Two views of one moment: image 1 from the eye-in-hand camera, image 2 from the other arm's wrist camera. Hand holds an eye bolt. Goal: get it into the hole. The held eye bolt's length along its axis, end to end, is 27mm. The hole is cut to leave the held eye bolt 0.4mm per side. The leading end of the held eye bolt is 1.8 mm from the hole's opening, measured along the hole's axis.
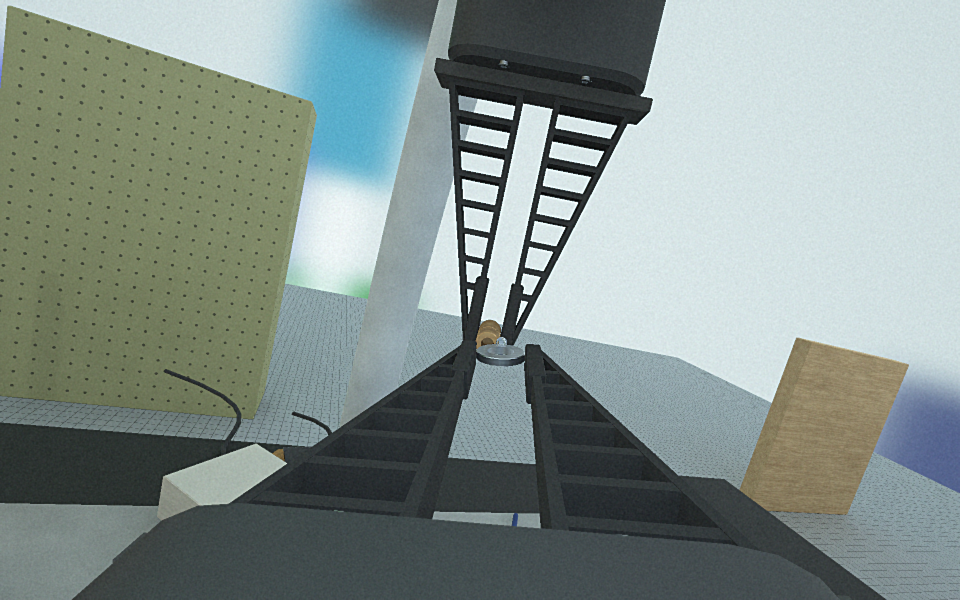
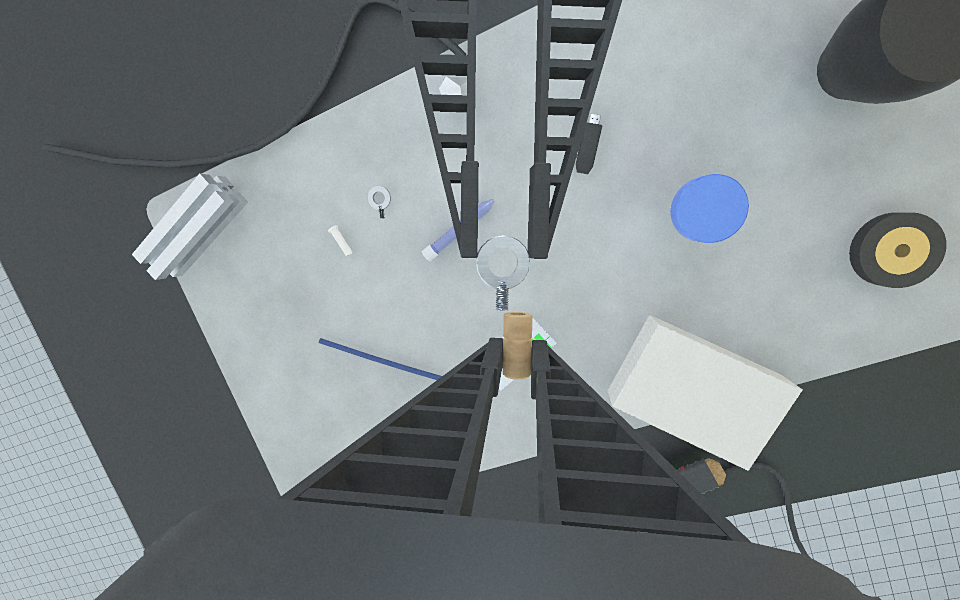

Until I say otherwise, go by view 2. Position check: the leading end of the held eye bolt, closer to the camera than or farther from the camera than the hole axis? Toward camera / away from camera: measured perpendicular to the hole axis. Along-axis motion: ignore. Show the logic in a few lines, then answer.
View 2: tip at [502, 309], hole at [518, 314]
View 1: tip at [501, 342], hole at [487, 343]
Let g be the gap along the axis, d the offset away from view 2's camera, and s the offset to the right in view 2
s ≈ -6.1 mm
In view 2 it looks 1.4 mm out along the axis: 0.99 g + 0.15 d = 1.4
In view 1 it looks -1.9 mm out along the axis: 0.3 g + 0.95 d + 0.02 s = -1.9
Solving: g = 1.8 mm, d = -2.4 mm
Answer: Closer
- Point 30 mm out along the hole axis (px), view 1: [482, 367]
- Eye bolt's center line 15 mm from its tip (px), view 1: [500, 352]
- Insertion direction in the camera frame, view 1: [0.07, -0.20, 0.98]
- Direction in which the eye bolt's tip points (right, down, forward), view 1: [0.07, -0.19, 0.98]
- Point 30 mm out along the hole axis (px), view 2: [520, 233]
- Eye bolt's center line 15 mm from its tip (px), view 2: [502, 269]
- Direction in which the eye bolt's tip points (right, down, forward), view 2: [-0.01, 0.99, 0.14]
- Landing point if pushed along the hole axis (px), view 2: [501, 314]
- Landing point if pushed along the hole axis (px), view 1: [501, 341]
